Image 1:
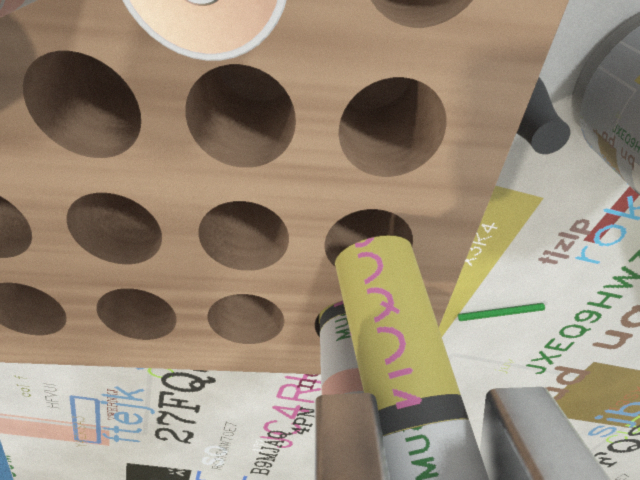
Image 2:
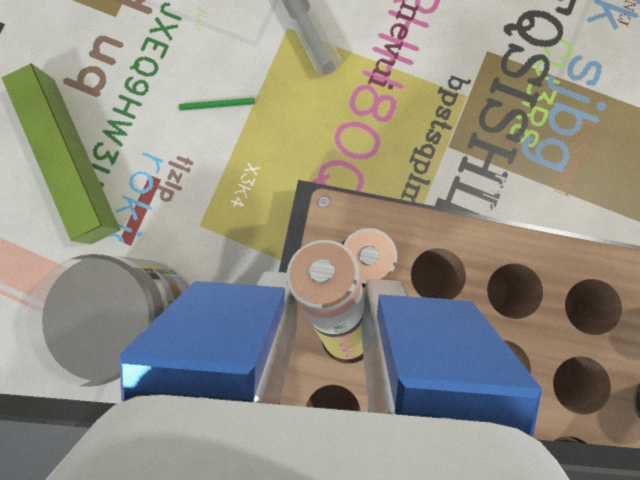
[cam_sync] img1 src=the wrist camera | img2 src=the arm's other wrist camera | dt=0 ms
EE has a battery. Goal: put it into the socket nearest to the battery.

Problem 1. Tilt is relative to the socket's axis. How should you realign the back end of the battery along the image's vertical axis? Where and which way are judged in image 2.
Tilt it down
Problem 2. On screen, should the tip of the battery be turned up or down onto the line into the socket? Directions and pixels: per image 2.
up
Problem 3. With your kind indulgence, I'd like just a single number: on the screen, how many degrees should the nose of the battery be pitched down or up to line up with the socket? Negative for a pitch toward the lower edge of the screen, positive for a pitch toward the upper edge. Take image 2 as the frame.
+20°
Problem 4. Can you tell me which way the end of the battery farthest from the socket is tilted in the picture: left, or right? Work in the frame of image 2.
Left
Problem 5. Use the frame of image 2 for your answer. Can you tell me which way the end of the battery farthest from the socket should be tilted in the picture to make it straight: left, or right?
Right
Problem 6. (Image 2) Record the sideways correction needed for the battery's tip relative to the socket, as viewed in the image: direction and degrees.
Left, 7°
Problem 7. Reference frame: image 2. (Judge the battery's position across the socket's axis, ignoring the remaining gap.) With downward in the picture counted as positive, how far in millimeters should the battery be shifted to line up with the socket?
+1 mm
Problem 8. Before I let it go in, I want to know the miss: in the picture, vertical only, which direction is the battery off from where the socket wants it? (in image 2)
Up
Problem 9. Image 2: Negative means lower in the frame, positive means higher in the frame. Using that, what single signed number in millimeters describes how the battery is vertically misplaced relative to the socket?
+1 mm
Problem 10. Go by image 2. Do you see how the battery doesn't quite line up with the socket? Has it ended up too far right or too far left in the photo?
It's ended up too far left.
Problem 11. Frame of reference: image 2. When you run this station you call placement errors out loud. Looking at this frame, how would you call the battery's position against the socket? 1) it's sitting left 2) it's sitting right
1
